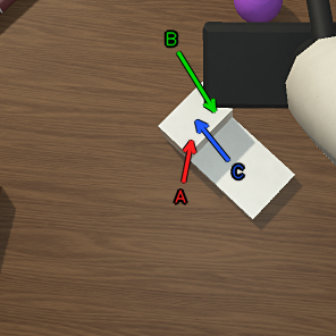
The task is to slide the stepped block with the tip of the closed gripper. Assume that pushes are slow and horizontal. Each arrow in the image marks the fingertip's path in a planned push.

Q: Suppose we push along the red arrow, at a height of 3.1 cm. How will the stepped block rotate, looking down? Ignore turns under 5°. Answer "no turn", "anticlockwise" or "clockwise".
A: clockwise
